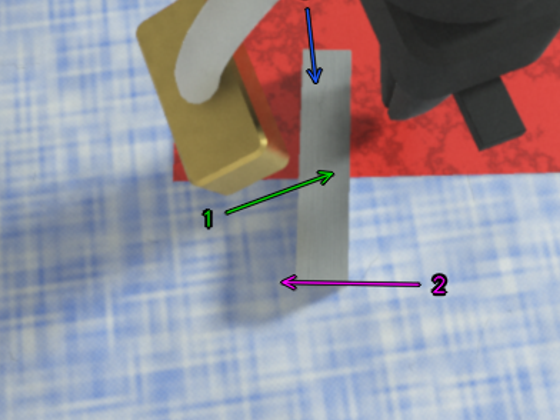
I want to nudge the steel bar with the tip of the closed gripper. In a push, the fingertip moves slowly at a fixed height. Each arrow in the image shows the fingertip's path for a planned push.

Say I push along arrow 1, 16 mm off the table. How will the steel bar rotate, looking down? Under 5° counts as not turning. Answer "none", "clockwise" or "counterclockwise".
counterclockwise
